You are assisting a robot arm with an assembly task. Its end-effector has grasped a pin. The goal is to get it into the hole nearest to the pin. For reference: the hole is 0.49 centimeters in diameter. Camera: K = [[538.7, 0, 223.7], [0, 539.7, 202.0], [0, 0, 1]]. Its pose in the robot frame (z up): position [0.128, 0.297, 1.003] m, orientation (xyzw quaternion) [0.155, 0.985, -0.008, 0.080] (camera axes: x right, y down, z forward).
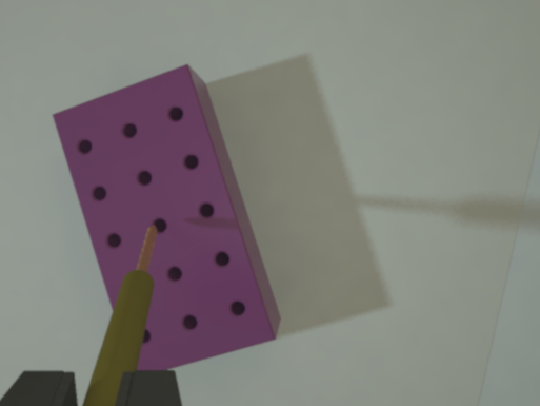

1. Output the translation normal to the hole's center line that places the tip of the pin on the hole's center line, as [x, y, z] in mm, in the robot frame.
[0.2, 0.5, 0.0]
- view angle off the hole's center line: 16°
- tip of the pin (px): (153, 225)
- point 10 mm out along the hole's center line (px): (150, 227)
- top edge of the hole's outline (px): (158, 218)
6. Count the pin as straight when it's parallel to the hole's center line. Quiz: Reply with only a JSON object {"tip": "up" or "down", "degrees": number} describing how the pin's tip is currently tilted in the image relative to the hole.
{"tip": "up", "degrees": 21}
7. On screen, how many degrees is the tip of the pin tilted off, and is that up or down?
21°, up
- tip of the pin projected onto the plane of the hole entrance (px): (159, 224)
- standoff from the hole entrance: 6.7 mm
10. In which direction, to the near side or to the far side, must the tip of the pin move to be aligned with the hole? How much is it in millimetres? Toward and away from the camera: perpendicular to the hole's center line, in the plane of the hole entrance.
far side, 0.1 mm
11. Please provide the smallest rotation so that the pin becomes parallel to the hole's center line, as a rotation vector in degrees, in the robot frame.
[22, 3, 0]
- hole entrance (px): (159, 225)
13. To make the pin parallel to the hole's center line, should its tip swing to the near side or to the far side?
near side
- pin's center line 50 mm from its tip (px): (132, 304)
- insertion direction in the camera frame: [0.16, -0.01, 0.99]
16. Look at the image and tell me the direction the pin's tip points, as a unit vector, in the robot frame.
[0.06, -0.38, -0.92]
